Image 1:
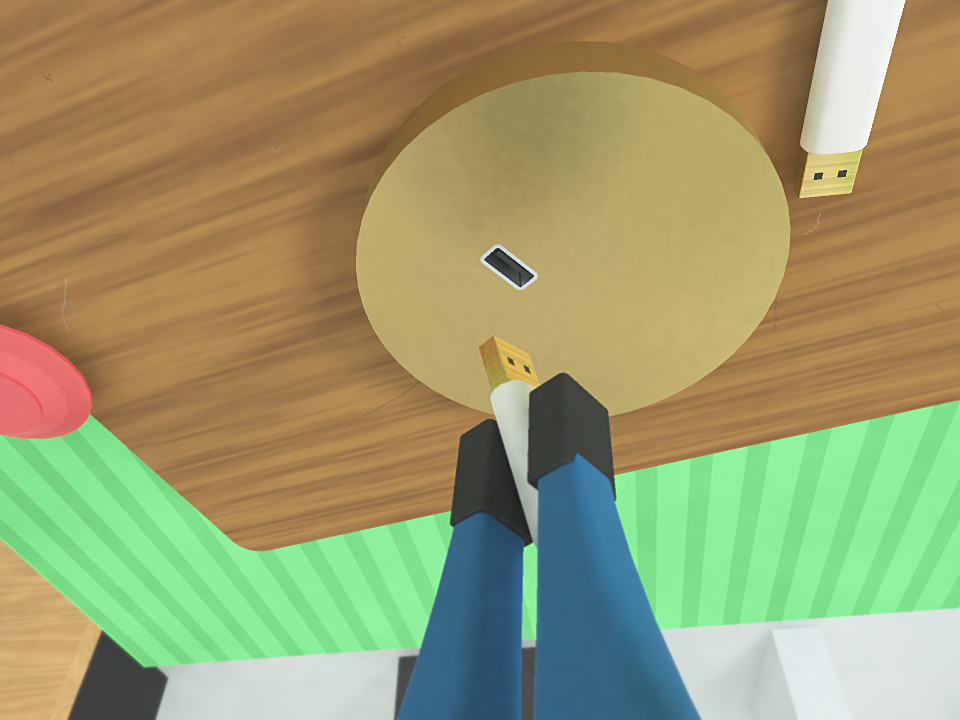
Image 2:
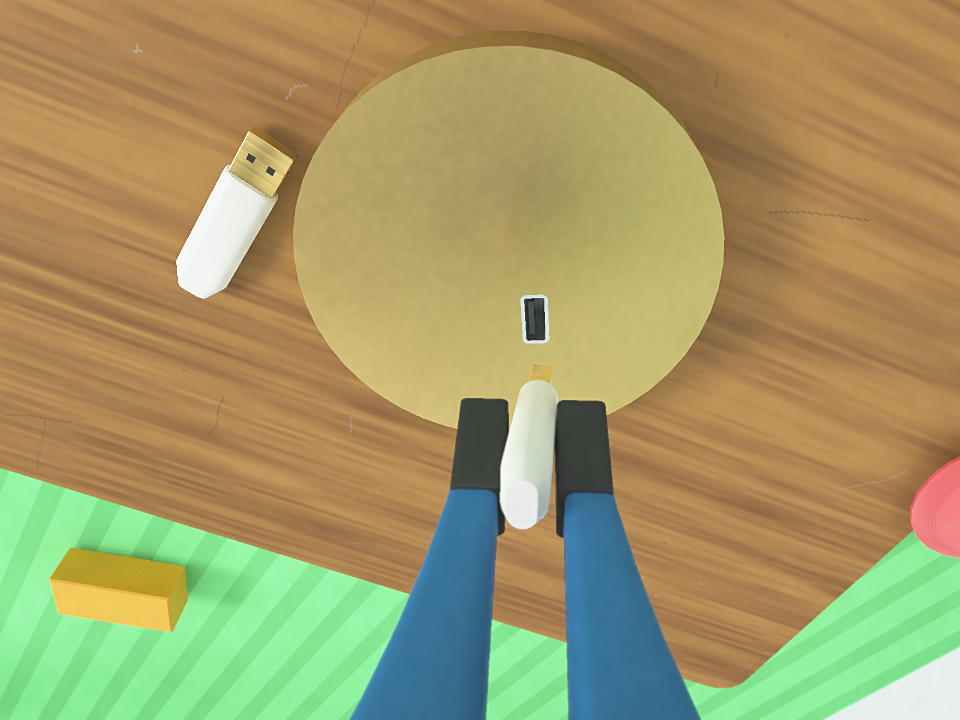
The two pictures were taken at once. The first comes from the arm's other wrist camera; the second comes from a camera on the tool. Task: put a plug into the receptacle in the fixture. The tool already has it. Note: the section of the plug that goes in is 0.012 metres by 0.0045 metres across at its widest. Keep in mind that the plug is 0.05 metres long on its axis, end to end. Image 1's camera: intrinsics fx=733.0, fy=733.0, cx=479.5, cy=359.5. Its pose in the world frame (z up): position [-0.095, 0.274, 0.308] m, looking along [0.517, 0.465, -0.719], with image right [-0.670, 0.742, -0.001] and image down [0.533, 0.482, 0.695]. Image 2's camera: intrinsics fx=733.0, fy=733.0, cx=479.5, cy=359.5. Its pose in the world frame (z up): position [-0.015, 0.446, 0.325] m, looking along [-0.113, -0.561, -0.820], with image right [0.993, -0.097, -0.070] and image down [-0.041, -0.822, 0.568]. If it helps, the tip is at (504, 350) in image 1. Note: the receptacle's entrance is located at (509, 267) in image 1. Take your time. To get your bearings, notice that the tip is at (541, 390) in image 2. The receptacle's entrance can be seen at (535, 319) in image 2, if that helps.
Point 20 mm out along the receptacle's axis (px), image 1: (511, 323)
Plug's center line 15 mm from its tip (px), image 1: (523, 407)
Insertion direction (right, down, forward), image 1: [0.00, -0.70, 0.72]
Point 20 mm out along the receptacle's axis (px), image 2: (534, 365)
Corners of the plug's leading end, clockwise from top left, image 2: (532, 364), (552, 365), (550, 416), (530, 414)
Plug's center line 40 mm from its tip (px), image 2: (526, 475)
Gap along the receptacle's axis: 28 mm
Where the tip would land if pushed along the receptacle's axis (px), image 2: (541, 323)
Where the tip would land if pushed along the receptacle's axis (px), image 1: (501, 269)
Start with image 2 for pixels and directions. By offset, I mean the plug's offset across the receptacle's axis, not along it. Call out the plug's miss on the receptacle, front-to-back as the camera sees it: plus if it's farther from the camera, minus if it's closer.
+1 mm
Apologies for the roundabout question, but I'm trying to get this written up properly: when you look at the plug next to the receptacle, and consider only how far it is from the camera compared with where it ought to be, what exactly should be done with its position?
Move it closer to the camera
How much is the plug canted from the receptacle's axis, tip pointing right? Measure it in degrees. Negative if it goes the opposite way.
4
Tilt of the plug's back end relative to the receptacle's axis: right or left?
Left
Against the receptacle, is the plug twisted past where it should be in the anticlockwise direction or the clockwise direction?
clockwise
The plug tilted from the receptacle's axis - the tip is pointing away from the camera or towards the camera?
Away
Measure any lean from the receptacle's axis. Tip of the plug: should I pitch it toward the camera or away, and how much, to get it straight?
Toward, 16°
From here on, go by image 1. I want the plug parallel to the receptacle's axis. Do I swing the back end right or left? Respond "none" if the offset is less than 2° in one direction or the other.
Left
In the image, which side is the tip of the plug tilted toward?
Left
